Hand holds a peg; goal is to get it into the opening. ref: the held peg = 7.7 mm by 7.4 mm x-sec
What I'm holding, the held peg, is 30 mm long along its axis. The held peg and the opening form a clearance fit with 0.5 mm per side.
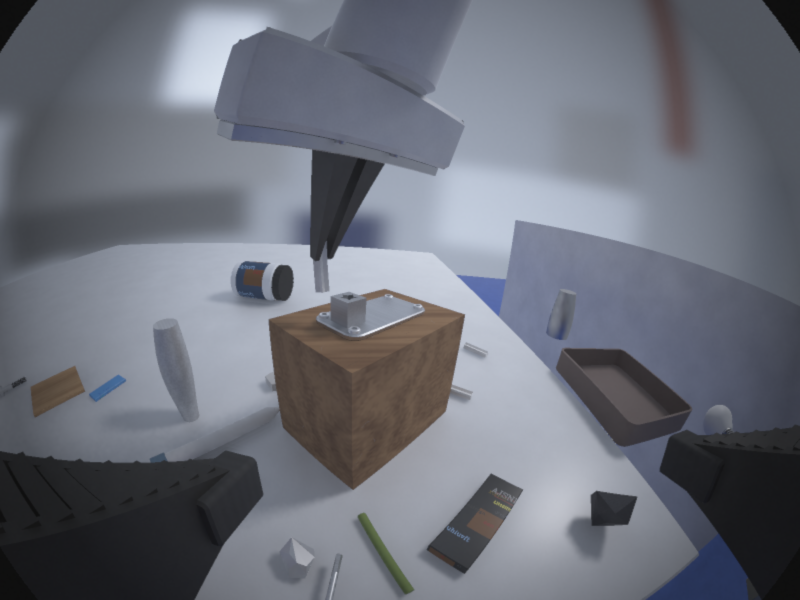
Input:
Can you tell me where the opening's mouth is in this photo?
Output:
(348, 297)

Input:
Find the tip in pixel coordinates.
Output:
(322, 291)

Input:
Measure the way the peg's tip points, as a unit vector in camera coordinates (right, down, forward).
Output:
[0.03, 0.97, 0.22]

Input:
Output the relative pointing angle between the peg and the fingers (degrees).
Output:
27°

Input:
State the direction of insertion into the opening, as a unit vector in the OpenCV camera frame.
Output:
[-0.09, 0.95, 0.31]

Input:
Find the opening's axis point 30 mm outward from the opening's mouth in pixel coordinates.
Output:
(351, 240)

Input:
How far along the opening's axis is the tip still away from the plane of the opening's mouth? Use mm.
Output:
1 mm

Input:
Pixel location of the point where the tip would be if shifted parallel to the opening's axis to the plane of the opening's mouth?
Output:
(322, 292)

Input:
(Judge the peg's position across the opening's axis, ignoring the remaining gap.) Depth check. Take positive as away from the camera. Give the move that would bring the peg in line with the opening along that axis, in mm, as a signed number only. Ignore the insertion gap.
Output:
-6

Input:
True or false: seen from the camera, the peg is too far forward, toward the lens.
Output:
False

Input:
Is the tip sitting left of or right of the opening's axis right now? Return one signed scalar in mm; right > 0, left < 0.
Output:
-14

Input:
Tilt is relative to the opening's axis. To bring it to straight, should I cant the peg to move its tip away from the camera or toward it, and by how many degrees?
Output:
Tip away from the camera, 7°

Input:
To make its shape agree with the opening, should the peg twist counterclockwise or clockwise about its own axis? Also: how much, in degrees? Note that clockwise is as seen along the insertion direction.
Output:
Hard to tell from this view: somewhere between 8° clockwise and 26° counterclockwise. I'd look again from closer, or from another side.
